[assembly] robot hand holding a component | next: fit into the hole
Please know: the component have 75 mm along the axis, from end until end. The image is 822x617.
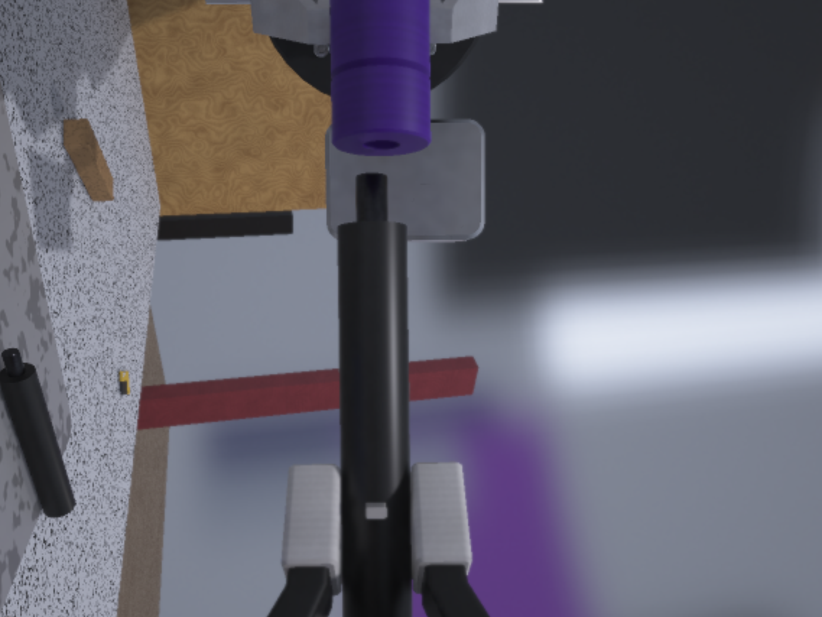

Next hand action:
Move the component 1.7 mm right and 7.4 mm to the near side. Then slide it straight in.
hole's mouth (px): (381, 145)
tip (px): (371, 176)
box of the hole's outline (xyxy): [362, 140, 400, 149]
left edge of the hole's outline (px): (362, 145)
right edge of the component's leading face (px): (387, 176)
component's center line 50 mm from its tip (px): (375, 471)
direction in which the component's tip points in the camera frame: [-0.01, -1.00, 0.00]
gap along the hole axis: 3.4 mm
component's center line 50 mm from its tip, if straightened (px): (375, 468)
